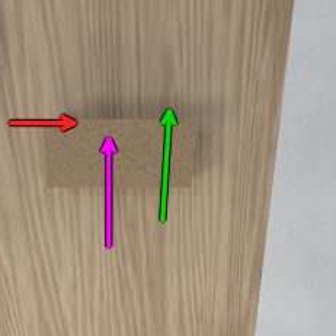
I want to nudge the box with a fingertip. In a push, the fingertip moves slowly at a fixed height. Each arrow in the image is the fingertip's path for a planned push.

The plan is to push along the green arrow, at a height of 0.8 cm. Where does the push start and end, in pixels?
From (162, 219) to (169, 111)

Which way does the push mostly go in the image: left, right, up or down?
up

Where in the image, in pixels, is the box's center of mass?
(118, 154)

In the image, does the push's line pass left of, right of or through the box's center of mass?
Right of it

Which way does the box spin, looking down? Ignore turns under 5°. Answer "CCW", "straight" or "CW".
CCW
